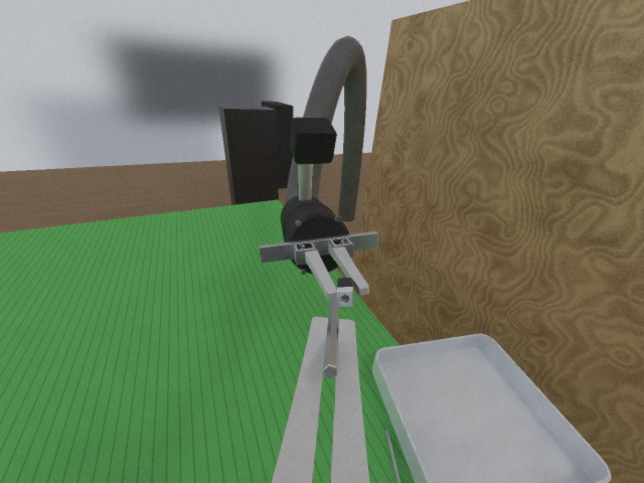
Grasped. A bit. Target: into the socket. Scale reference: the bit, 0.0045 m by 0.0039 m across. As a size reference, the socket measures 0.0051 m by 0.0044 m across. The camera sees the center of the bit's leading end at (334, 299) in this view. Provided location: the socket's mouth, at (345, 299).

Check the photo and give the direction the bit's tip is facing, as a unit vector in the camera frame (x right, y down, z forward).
[0.06, -0.08, 0.99]
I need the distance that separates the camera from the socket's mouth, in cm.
14.0 cm
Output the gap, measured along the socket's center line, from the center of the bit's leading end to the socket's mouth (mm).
0
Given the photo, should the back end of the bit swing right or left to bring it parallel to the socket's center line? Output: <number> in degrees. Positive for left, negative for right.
0.7
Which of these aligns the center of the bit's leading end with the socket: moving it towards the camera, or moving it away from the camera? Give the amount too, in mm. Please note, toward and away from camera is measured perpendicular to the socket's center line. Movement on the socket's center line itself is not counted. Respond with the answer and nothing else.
0 mm
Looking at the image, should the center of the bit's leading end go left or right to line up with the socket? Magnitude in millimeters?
6 mm right
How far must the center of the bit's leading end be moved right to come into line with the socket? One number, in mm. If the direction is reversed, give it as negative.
6
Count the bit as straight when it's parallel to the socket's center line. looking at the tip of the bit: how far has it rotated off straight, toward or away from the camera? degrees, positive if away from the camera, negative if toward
+4.4°
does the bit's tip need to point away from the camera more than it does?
no
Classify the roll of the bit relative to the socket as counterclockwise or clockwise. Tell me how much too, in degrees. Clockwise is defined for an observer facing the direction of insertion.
Unclear from this view: probably between 10.0° clockwise and 19.0° counterclockwise. A closer look or another angle would help.
